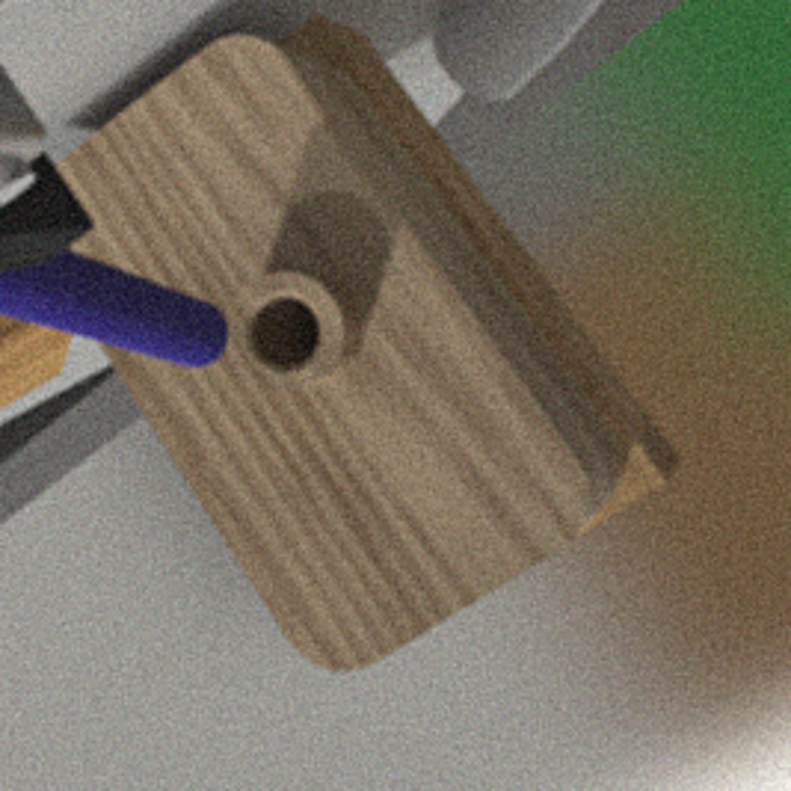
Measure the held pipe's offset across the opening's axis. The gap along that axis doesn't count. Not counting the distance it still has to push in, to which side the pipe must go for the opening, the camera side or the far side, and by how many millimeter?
To the camera side, 4 mm.

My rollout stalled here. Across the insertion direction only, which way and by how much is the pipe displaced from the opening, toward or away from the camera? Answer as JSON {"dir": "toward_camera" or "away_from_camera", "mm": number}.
{"dir": "away_from_camera", "mm": 4}

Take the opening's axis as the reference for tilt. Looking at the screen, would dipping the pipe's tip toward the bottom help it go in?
No

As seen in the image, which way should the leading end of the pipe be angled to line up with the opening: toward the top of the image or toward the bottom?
top

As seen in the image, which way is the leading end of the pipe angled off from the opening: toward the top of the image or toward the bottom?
bottom

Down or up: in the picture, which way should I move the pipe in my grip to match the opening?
down
